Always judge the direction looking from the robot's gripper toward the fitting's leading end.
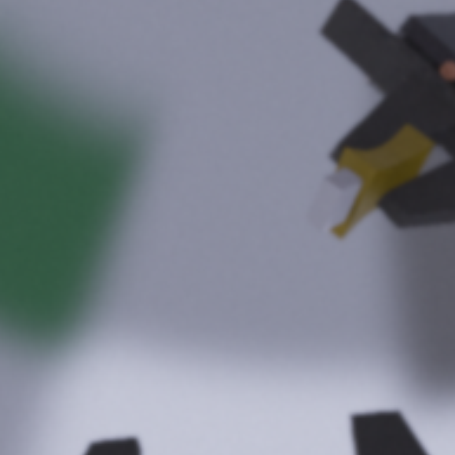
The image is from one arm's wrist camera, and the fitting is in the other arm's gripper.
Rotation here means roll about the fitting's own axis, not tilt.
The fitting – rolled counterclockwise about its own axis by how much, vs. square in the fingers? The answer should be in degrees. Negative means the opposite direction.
-10
